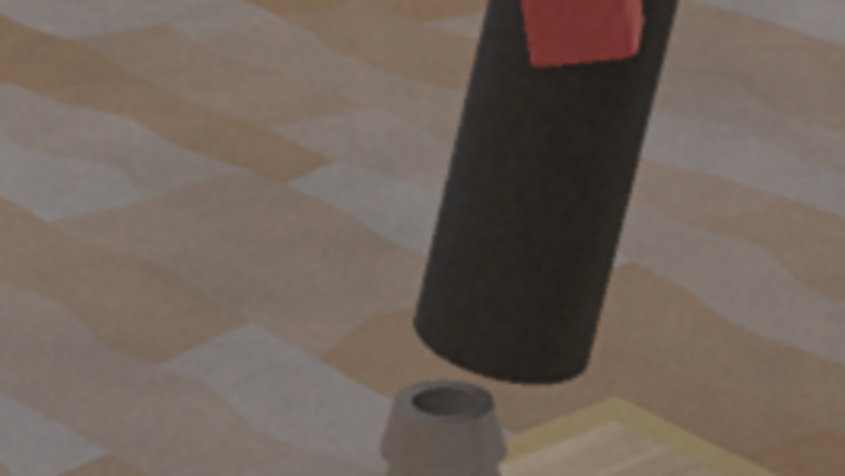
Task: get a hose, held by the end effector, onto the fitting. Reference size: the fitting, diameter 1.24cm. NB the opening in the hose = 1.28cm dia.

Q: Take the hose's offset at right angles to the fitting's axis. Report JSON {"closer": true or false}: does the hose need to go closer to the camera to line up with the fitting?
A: {"closer": true}
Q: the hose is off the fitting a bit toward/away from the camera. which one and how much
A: away, 4.8 mm
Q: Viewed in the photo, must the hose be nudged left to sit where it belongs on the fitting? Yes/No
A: Yes
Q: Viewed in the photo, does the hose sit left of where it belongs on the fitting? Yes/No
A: No
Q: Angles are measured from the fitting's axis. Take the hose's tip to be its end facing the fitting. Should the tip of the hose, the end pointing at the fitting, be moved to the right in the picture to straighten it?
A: Yes
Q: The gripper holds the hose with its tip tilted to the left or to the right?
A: The tip is tilted to the left.
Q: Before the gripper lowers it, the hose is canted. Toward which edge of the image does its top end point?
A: Right
